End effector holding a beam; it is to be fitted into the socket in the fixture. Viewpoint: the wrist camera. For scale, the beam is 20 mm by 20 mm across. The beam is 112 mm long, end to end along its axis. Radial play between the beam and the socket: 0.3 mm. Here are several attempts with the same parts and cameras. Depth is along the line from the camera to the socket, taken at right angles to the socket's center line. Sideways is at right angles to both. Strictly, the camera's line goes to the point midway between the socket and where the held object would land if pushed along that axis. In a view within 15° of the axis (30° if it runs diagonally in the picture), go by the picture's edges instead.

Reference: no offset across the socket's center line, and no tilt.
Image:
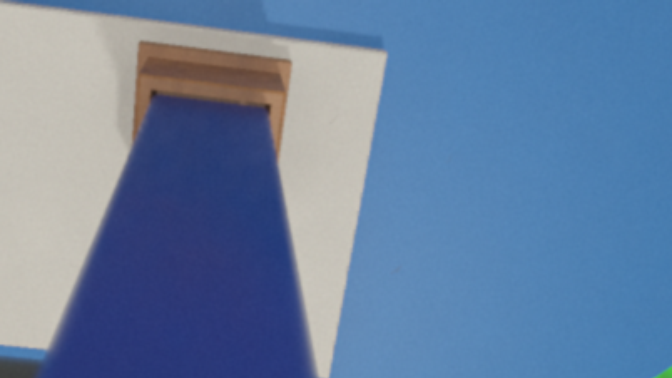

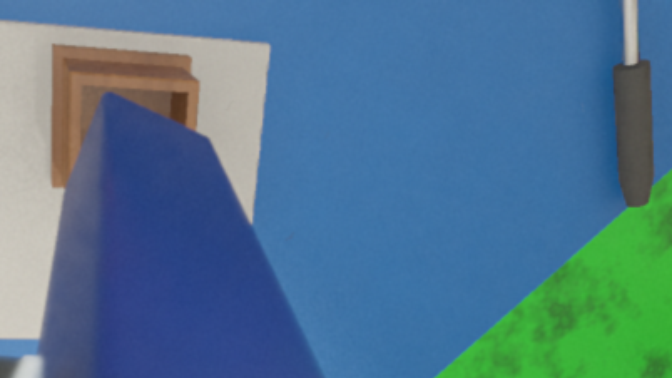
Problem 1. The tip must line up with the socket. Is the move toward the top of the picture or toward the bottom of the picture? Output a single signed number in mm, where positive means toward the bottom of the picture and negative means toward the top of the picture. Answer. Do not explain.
1
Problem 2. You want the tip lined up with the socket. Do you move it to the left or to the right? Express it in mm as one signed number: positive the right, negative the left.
2
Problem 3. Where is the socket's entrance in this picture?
(133, 143)
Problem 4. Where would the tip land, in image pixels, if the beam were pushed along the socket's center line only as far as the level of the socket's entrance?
(120, 139)
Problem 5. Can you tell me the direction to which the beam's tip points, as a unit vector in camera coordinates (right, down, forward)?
[-0.13, -0.46, 0.88]

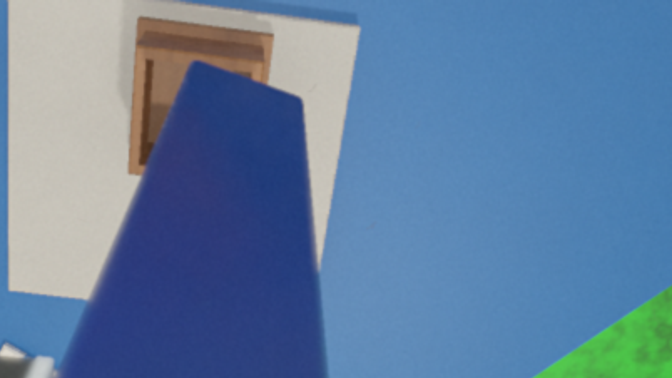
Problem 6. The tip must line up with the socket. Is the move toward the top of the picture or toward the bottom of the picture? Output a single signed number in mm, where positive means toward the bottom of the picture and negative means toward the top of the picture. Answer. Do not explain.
3
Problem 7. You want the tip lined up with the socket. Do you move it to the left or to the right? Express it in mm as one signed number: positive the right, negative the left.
-8
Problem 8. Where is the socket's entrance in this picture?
(194, 120)
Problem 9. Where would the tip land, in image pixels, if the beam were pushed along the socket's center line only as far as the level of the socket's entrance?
(233, 102)
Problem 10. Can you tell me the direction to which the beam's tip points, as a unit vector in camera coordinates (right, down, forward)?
[0.03, -0.51, 0.86]

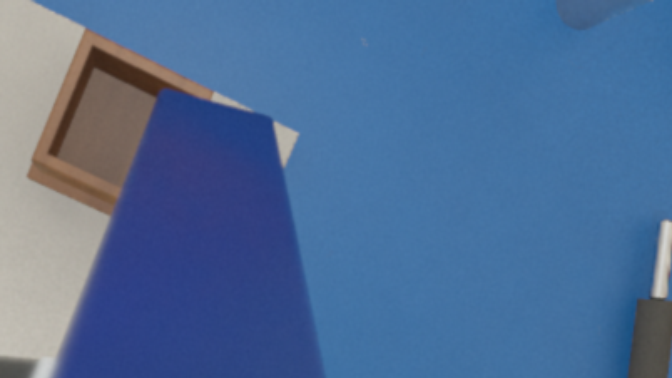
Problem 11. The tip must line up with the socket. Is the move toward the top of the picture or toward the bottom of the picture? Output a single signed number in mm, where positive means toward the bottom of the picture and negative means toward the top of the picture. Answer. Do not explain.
-7
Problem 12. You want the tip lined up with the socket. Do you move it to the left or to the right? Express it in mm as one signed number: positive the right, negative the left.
-14
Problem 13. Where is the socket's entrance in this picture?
(123, 125)
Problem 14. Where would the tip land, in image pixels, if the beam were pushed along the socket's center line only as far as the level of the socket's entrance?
(199, 167)
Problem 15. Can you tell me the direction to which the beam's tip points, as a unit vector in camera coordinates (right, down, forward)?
[-0.02, -0.47, 0.88]

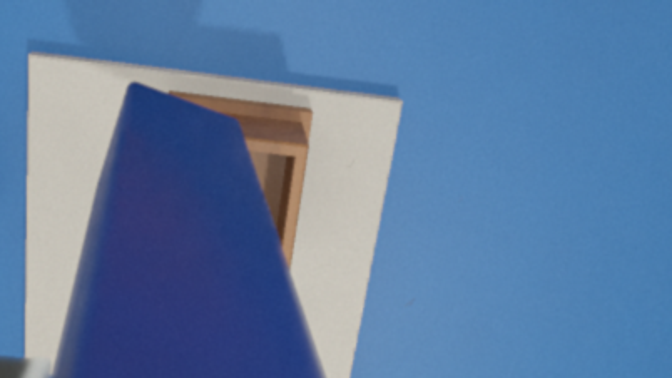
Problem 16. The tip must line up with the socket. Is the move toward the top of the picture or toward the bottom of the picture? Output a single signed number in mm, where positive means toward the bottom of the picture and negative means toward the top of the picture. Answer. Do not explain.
11
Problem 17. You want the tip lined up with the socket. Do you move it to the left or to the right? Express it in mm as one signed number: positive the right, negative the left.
11
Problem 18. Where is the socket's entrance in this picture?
(232, 205)
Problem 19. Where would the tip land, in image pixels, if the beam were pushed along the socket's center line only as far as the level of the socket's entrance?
(170, 146)
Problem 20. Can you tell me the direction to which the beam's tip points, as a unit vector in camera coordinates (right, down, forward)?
[-0.08, -0.48, 0.87]

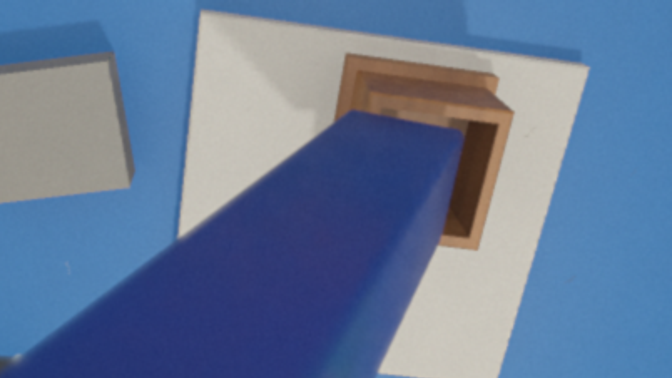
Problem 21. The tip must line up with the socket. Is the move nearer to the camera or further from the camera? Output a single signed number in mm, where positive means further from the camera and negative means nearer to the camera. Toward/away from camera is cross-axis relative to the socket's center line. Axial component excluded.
5
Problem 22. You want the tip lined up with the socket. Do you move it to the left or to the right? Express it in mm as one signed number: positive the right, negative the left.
5
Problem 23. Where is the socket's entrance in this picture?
(427, 175)
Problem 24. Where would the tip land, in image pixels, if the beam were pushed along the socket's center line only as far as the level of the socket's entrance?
(388, 170)
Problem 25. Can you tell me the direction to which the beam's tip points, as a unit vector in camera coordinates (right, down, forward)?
[0.30, -0.43, 0.85]

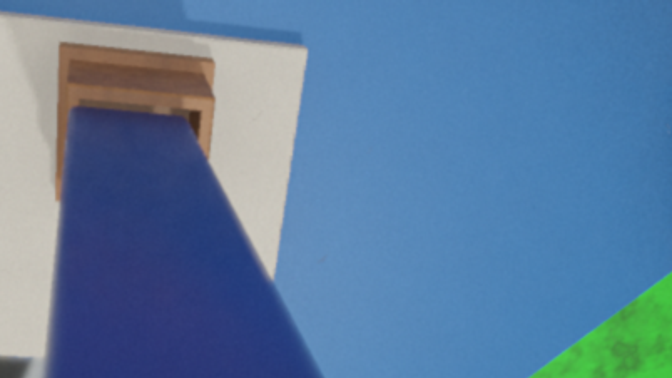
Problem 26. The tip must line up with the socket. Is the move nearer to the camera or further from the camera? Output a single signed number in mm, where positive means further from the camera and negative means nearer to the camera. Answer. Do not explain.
0
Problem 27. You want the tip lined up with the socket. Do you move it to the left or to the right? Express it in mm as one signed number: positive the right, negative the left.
2
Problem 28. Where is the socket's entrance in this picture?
(137, 165)
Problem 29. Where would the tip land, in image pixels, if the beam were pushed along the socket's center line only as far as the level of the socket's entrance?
(125, 167)
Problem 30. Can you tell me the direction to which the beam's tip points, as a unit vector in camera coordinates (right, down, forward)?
[-0.15, -0.45, 0.88]

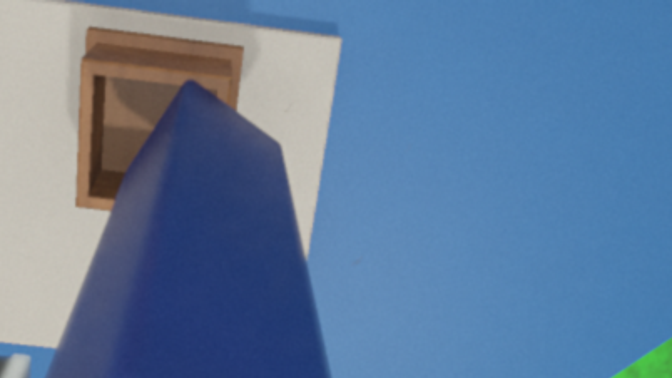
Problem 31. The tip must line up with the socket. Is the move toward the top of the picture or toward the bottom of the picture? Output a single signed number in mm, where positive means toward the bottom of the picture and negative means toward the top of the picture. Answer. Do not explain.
-3
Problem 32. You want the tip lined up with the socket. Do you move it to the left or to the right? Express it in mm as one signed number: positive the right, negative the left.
-9
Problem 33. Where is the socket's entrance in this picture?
(151, 144)
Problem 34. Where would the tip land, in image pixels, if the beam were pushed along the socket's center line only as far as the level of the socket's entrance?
(204, 160)
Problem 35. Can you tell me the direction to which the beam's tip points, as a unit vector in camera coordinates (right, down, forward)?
[-0.02, -0.47, 0.88]
